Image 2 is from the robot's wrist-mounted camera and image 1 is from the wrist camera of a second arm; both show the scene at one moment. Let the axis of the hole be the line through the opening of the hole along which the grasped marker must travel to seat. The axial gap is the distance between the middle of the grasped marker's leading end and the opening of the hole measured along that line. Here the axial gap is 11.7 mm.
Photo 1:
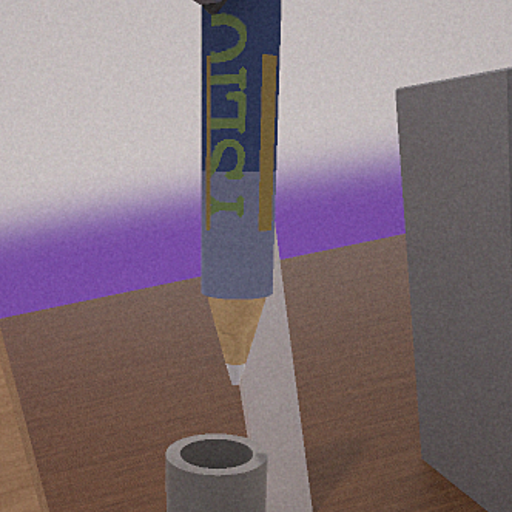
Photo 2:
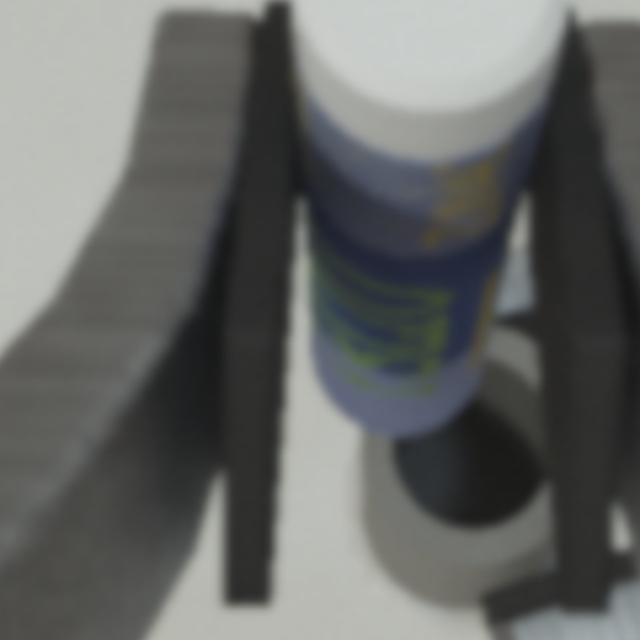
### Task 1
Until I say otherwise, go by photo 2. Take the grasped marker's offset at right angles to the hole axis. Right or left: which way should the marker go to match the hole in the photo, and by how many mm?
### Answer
Right, 6.9 mm
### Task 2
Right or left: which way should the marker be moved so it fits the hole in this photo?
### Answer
right
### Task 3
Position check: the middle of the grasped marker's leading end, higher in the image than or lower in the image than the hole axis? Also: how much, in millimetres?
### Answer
higher, 1.9 mm
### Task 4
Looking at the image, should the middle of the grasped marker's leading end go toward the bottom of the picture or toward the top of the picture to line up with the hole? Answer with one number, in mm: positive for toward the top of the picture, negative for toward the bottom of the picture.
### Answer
-1.9
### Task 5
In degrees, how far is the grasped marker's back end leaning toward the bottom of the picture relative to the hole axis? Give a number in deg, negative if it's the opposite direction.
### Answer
0
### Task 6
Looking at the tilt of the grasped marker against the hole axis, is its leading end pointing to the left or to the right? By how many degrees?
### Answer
0°
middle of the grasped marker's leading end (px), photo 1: (235, 384)
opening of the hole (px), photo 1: (216, 453)
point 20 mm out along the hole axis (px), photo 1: (217, 350)
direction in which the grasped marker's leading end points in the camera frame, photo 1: [0.00, 0.95, 0.30]
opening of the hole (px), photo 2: (472, 441)
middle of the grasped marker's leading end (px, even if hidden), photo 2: (393, 390)
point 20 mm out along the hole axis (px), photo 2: (482, 394)
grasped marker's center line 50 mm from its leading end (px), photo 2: (407, 233)
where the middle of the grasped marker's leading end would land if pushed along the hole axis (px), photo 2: (391, 417)
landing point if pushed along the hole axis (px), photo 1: (234, 440)
